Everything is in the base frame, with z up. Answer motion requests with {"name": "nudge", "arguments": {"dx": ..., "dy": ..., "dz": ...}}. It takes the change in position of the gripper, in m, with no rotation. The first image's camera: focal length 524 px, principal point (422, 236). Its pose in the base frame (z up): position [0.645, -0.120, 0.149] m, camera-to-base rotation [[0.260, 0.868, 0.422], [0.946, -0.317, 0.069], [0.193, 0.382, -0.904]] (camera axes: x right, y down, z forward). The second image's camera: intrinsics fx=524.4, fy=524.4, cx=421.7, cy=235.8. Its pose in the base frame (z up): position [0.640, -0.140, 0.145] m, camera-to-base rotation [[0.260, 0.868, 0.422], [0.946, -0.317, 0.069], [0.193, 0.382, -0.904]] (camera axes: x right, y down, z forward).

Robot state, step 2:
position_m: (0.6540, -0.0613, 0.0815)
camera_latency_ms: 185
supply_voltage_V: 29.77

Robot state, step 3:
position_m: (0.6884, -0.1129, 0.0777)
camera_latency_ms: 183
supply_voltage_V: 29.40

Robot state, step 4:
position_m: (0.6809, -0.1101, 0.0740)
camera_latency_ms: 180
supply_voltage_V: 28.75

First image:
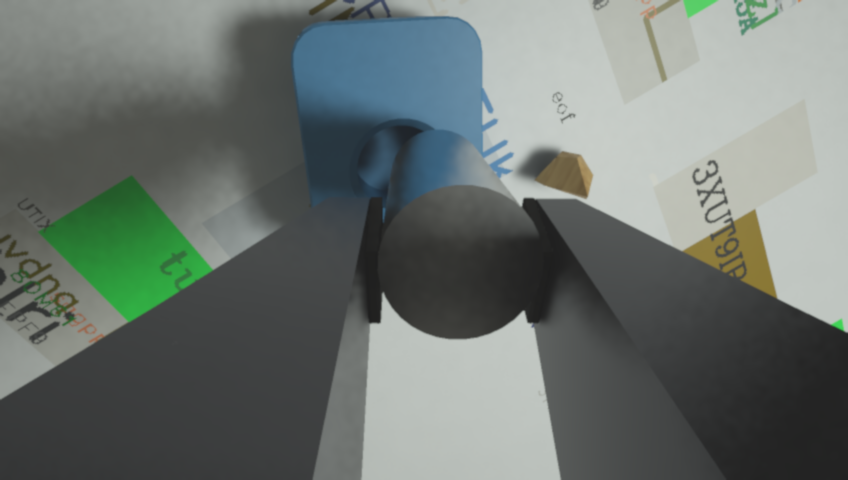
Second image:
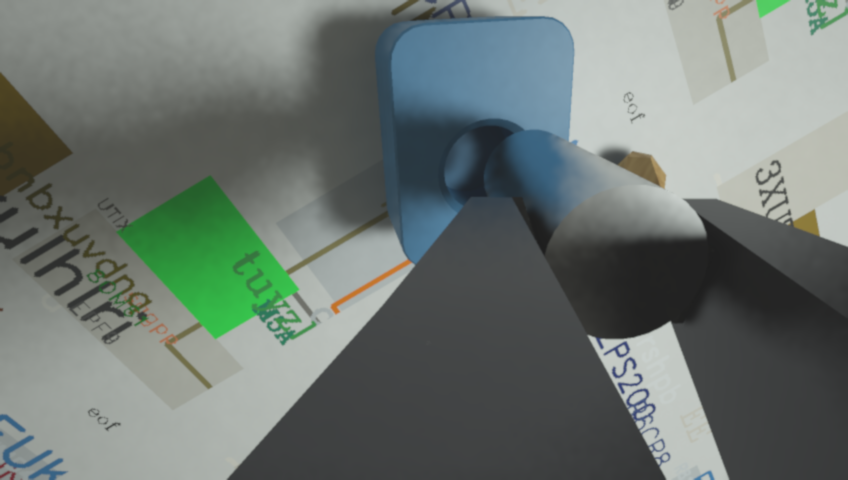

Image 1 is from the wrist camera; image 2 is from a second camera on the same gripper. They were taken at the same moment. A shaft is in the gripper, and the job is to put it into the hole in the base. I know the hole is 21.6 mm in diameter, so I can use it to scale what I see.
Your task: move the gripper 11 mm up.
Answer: {"name": "nudge", "arguments": {"dx": 0.0000, "dy": 0.0000, "dz": 0.0110}}
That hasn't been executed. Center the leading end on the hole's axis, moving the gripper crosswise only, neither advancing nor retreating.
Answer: {"name": "nudge", "arguments": {"dx": -0.0008, "dy": -0.0067, "dz": 0.0000}}
